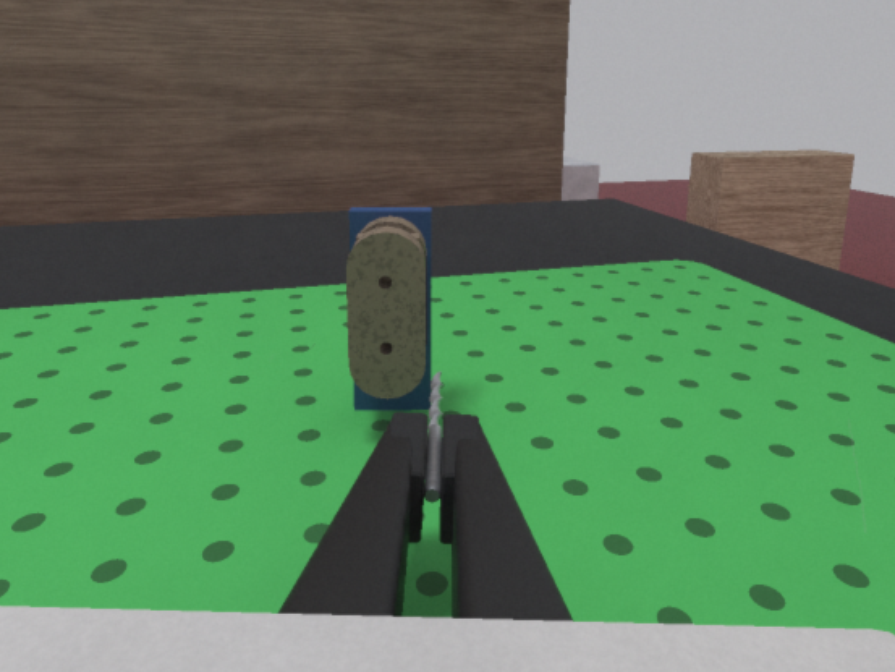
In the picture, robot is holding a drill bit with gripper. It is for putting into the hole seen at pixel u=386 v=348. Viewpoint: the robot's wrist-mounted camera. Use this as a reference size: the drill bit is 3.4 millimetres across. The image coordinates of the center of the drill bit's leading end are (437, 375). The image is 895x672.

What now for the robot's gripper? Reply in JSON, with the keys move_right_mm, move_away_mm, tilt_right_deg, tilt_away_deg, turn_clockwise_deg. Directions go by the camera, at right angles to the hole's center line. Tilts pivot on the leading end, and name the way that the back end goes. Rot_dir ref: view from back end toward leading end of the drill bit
{"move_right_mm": -15.0, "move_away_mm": -4.8, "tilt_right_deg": 2, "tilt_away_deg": 2, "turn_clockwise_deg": 0}
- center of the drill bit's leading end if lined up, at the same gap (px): (384, 356)
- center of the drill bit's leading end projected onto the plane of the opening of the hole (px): (437, 366)
